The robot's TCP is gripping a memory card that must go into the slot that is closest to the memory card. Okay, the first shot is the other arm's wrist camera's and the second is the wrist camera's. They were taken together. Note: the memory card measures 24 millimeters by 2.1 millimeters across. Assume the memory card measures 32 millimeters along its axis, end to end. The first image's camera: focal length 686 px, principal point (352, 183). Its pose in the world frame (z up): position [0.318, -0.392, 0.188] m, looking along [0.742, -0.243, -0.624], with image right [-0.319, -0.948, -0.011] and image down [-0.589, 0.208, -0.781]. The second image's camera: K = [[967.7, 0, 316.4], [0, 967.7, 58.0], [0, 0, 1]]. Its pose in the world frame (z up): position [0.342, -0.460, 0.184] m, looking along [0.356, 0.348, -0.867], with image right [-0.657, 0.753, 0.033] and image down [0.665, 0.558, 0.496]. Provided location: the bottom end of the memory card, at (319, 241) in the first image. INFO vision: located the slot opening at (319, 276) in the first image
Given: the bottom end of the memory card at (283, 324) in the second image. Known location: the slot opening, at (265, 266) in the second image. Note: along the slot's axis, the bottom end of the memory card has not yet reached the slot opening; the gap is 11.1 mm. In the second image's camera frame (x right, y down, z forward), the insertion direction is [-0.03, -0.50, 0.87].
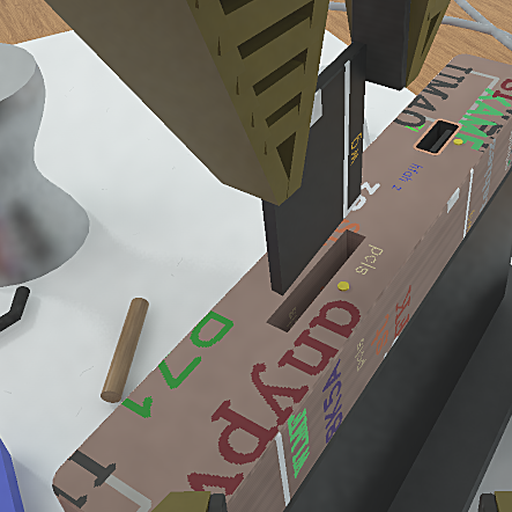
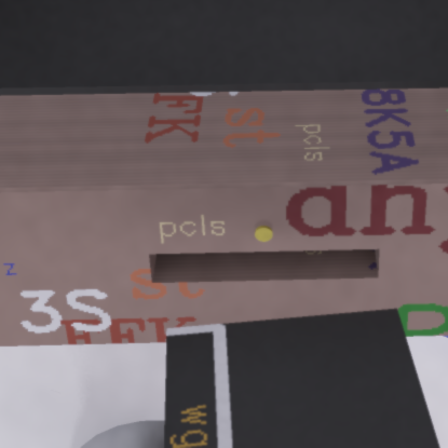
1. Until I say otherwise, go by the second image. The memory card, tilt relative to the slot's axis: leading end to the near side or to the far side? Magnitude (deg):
far side, 5°
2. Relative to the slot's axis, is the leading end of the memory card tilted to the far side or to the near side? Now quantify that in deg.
far side, 5°
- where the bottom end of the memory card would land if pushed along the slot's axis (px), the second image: (283, 253)
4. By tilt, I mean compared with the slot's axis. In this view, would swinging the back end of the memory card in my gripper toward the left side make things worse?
No
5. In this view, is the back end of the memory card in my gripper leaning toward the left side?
No
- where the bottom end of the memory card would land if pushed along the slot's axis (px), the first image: (321, 288)
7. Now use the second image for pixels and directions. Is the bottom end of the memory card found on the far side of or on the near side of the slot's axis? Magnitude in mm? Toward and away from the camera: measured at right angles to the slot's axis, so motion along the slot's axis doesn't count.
near side, 1.9 mm
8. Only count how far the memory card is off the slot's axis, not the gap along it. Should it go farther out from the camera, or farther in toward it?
Farther out from the camera, 1.9 mm.
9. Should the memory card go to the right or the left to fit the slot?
It should go to the left.
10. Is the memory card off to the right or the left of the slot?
It's off to the right.
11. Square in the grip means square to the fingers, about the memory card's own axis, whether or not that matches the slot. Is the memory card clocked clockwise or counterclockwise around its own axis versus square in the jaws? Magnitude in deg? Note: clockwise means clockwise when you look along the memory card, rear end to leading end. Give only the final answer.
0°
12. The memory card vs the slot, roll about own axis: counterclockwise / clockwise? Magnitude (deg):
0°
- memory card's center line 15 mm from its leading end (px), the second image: (299, 435)
